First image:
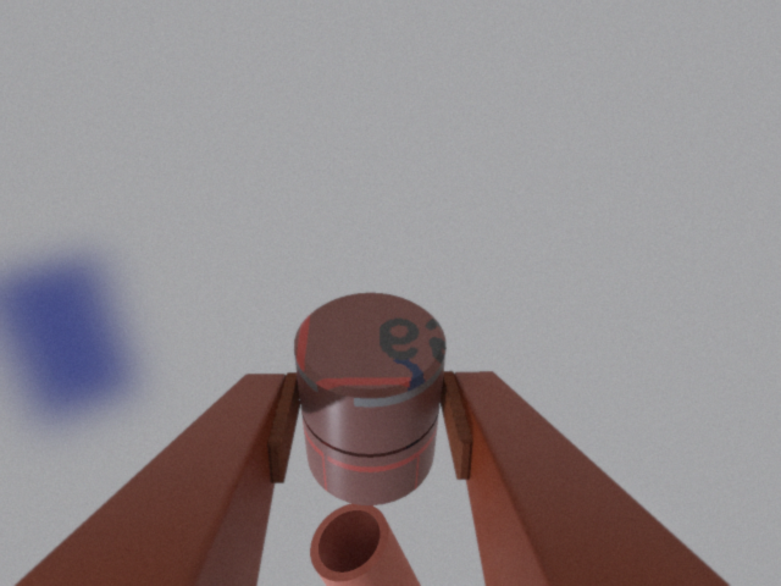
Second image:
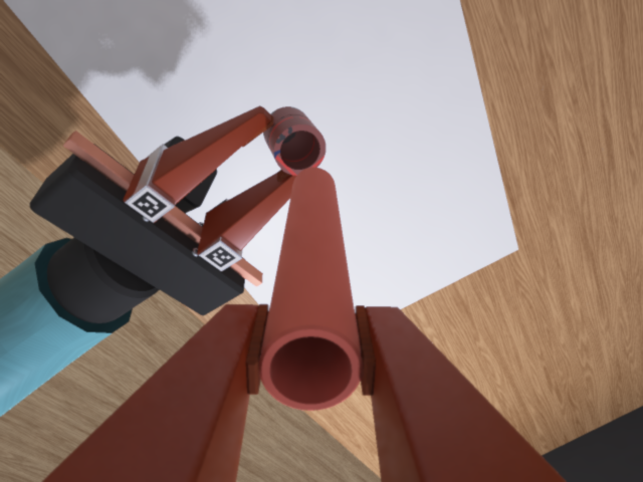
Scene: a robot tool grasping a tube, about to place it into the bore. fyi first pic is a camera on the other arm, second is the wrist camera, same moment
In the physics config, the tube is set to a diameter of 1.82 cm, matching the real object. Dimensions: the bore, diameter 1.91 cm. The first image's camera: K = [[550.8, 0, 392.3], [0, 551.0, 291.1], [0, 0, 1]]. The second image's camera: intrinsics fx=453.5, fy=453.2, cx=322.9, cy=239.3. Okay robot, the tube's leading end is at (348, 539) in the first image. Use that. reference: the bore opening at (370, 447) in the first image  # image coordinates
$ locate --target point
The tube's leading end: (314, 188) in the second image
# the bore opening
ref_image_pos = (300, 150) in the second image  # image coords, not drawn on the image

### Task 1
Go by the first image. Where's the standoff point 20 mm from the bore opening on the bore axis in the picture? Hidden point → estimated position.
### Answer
(371, 503)

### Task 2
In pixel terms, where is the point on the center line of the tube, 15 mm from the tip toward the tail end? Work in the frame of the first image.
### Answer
(370, 575)

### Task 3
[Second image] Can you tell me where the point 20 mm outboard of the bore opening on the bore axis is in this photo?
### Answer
(311, 167)

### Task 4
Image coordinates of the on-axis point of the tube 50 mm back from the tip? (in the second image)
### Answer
(313, 229)

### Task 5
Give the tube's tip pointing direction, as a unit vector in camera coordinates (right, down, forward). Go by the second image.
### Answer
[-0.01, -0.37, 0.93]

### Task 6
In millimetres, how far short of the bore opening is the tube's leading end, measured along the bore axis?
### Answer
26 mm

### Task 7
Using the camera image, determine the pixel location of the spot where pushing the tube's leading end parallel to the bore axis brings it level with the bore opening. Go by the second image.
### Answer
(299, 164)

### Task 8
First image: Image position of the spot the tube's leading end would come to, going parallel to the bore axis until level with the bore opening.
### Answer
(345, 468)

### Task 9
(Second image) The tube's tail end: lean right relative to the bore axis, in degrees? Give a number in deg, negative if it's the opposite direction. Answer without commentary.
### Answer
-15.1

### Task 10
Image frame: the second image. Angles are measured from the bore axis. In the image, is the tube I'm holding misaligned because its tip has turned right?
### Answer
Yes

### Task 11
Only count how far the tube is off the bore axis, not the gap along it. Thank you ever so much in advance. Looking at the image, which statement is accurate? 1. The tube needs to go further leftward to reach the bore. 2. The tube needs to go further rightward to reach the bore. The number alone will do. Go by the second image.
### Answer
2

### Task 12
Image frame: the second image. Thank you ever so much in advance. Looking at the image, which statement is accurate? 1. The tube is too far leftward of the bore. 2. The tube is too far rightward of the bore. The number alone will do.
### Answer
1

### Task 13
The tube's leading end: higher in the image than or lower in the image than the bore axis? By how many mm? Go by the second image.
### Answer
lower, 7 mm

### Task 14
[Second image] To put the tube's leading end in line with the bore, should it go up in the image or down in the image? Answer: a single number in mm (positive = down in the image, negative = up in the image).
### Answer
-7

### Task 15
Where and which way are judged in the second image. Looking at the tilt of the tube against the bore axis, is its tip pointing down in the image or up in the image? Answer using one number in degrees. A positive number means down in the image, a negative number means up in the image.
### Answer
11.1

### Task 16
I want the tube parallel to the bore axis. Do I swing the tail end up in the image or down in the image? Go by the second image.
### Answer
down

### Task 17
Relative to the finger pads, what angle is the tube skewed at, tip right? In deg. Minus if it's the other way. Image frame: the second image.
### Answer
0.0
